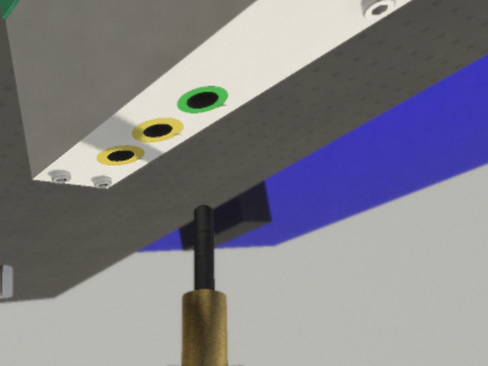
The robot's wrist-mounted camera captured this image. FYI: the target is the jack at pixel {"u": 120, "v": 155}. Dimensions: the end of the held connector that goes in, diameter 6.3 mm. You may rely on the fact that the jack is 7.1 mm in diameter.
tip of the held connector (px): (203, 208)
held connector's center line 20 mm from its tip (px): (204, 266)
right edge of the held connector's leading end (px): (210, 208)
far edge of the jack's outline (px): (122, 160)
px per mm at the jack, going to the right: 3.9
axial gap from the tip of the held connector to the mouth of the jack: 9.5 mm
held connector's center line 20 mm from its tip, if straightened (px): (214, 270)
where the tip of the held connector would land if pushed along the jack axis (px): (198, 179)

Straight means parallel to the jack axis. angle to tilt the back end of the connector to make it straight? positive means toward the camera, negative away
-15.8°

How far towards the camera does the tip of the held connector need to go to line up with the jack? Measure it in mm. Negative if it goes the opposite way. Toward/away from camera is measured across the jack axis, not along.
28.7

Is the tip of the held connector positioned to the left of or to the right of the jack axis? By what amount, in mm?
right, 20.6 mm

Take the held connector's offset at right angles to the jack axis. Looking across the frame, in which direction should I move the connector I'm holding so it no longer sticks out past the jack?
To the left.

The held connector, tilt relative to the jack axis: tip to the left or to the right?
right

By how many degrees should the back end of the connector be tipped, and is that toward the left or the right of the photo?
9.6°, toward the right.
